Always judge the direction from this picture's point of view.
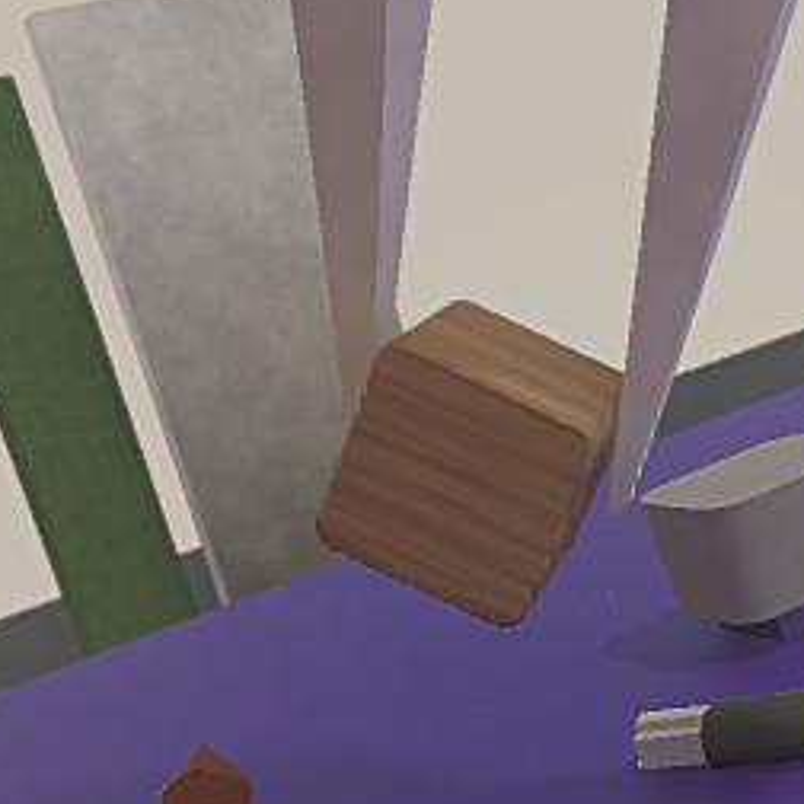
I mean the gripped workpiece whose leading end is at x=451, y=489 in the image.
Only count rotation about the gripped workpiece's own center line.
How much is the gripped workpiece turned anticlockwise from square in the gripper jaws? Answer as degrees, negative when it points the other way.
-15.2
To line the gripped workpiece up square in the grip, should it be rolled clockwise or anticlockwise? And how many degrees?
15.2 degrees anticlockwise
